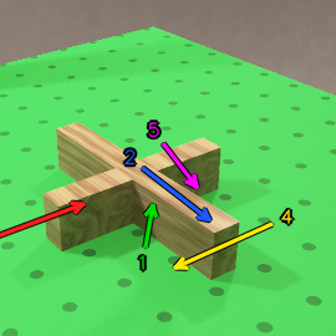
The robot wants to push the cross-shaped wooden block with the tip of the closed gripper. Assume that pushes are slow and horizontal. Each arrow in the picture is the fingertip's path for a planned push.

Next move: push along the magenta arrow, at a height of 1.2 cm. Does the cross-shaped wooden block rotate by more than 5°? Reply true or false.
true
